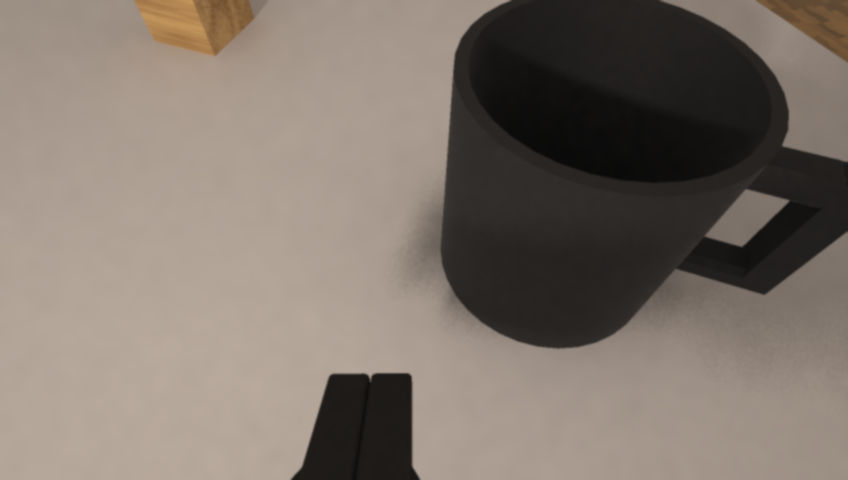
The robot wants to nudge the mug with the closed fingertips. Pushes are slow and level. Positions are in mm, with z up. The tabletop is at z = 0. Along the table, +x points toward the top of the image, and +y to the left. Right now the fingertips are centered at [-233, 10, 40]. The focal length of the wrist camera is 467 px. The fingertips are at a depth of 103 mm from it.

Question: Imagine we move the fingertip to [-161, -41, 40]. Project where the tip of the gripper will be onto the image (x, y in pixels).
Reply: [553, 167]

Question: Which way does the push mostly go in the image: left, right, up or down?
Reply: up

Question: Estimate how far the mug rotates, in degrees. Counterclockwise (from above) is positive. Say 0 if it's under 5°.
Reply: -19

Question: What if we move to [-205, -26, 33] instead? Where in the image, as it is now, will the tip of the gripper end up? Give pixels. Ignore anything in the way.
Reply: [517, 305]

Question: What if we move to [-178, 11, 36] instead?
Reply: [382, 218]

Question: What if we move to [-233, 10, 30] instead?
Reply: [376, 418]
